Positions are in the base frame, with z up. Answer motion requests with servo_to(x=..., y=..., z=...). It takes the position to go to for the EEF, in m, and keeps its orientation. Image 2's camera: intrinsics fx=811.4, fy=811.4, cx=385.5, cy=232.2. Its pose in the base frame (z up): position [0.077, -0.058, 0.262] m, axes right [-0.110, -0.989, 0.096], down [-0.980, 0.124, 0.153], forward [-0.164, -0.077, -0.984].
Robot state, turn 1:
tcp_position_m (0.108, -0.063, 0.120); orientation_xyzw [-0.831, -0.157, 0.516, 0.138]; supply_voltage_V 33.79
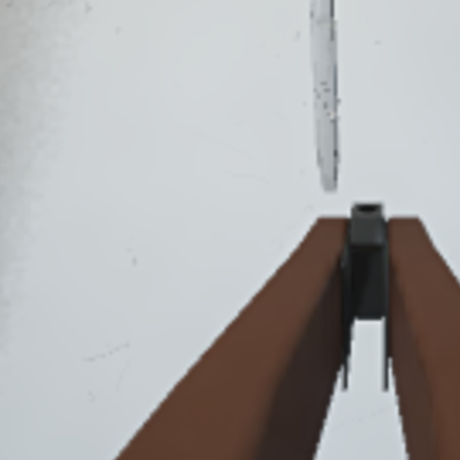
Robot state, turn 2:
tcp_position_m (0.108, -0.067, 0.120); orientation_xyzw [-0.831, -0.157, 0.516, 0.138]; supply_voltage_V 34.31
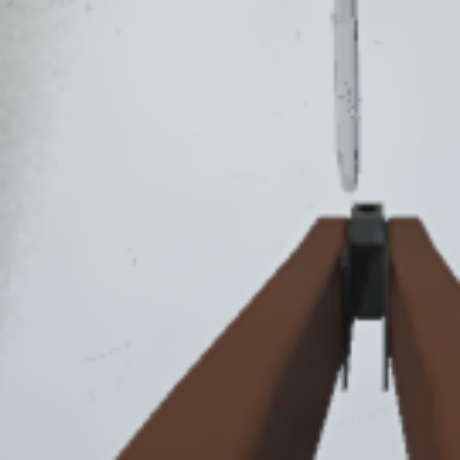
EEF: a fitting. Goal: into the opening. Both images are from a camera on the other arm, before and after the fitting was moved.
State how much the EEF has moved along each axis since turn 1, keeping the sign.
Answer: (0.000, -0.004, 0.000)
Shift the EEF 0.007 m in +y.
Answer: servo_to(x=0.108, y=-0.060, z=0.120)
